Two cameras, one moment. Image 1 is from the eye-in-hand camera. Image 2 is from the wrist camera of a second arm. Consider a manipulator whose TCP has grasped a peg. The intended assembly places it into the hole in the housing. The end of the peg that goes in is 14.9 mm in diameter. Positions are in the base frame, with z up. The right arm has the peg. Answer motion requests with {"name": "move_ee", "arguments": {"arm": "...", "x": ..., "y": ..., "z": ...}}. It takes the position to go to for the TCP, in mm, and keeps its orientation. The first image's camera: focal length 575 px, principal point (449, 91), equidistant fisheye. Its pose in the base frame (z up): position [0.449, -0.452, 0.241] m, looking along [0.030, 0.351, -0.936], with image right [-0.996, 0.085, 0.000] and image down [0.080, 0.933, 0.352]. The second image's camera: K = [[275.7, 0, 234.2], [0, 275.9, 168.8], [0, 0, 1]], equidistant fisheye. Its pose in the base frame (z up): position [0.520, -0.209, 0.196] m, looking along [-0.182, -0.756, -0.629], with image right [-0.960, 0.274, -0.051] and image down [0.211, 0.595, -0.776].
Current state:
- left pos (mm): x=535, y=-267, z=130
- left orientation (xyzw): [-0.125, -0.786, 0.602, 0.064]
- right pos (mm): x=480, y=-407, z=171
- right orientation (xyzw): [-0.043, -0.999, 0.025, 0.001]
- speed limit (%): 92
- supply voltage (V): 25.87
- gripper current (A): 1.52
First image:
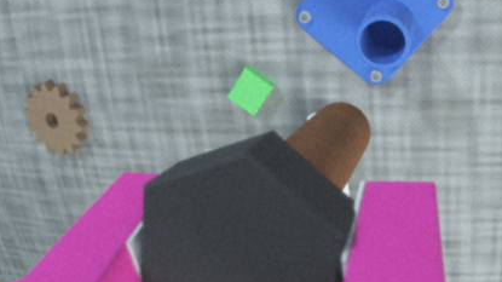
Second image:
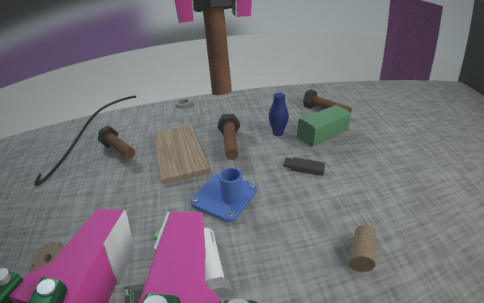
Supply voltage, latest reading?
25.87 V
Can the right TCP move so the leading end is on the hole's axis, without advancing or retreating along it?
{"name": "move_ee", "arguments": {"arm": "right", "x": 478, "y": -407, "z": 171}}
